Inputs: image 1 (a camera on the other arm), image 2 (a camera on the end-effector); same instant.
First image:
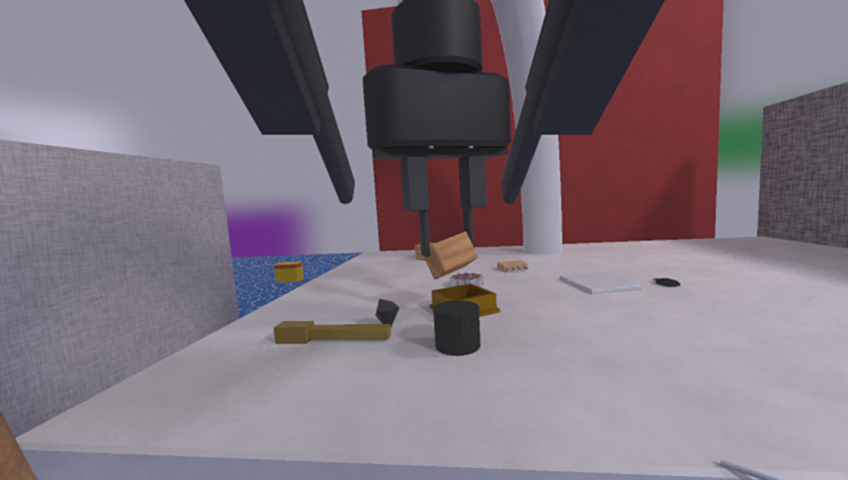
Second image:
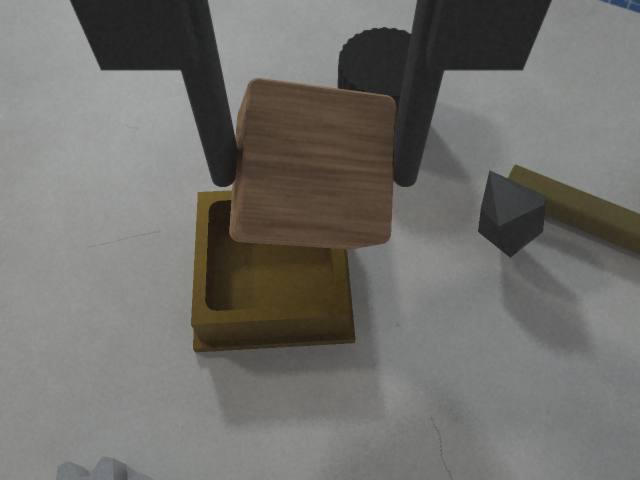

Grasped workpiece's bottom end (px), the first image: [455, 269]
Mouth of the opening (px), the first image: [462, 291]
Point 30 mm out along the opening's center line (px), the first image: [461, 258]
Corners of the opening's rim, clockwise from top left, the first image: [436, 290], [469, 284], [490, 293], [454, 300]
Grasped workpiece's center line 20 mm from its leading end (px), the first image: [445, 248]
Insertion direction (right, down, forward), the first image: [0.06, 0.99, 0.11]
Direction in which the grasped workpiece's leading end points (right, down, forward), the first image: [0.42, 0.88, -0.20]
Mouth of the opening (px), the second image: [269, 250]
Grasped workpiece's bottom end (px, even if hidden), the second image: [298, 180]
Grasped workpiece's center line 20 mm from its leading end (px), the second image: [317, 165]
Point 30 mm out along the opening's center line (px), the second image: [259, 190]
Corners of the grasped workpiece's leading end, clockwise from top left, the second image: [239, 110], [362, 125], [356, 248], [231, 239]
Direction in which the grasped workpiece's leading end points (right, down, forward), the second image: [-0.24, 0.07, 0.97]
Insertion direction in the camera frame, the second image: [0.00, 0.49, 0.87]
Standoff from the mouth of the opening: 23.2 mm
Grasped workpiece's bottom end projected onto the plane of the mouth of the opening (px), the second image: [301, 226]
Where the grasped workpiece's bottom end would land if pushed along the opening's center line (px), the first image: [457, 295]

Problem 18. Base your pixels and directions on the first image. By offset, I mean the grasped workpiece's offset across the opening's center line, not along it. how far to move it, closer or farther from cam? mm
farther, 10.8 mm

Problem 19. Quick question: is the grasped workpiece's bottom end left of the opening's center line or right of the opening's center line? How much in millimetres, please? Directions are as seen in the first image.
Left, 4.9 mm

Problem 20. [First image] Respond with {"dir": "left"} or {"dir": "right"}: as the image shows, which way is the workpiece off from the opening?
{"dir": "left"}

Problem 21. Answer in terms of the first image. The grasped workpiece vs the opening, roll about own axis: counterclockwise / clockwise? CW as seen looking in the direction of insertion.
Clockwise

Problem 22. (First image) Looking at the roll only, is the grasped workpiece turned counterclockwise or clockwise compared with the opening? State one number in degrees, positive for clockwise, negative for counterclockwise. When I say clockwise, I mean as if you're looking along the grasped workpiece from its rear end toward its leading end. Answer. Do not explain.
+3

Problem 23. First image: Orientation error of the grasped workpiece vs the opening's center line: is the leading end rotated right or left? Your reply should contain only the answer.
Right

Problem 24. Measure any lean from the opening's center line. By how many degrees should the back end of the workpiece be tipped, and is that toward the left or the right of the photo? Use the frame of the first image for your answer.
23°, toward the right.

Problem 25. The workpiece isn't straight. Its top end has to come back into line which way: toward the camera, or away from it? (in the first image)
toward

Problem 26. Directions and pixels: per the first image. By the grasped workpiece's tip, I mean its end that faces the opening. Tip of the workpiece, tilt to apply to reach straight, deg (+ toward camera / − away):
-17°

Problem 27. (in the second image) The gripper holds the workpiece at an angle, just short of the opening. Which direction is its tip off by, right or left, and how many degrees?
Left, 11 degrees

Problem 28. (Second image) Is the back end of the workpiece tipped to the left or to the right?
right
